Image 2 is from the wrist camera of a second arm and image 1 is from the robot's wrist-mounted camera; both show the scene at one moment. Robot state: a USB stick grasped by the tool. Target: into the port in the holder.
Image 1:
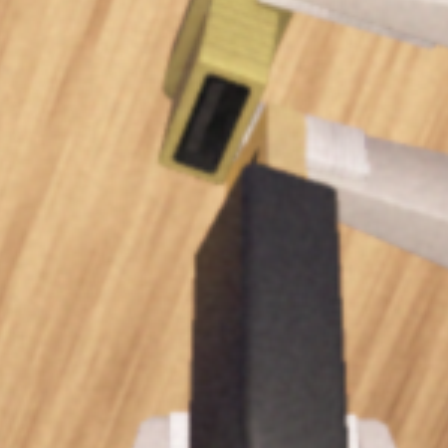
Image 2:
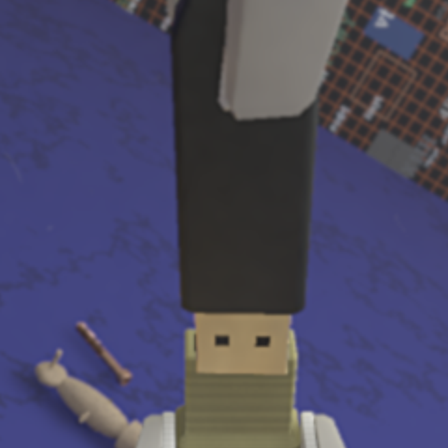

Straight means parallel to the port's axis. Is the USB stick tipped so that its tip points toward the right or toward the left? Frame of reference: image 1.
Its tip points toward the left.

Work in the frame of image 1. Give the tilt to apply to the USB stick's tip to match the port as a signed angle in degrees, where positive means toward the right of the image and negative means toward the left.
+6°

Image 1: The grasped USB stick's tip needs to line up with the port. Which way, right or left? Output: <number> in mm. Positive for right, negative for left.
-6

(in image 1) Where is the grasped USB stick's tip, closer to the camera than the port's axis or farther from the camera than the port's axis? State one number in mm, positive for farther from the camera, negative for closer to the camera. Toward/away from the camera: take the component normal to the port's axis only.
1

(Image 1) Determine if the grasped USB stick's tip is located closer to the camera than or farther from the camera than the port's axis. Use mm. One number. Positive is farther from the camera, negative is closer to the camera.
1

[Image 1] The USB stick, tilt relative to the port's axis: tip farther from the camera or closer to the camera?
closer

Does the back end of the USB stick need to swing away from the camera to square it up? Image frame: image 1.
No
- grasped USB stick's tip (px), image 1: [264, 146]
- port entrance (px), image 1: [210, 125]
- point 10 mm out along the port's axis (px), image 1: [199, 182]
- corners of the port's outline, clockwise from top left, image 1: [206, 71], [253, 87], [215, 176], [170, 161]
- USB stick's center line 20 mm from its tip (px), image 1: [264, 277]
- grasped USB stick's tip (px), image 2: [242, 363]
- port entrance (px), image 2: [240, 342]
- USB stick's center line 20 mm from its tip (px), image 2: [243, 237]
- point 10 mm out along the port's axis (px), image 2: [242, 278]
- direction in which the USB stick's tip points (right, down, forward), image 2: [0.03, 0.72, 0.69]
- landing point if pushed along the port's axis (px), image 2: [242, 367]
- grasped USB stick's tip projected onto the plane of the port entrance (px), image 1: [264, 143]

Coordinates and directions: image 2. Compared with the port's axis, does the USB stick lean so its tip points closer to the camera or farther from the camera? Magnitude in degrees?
7° farther
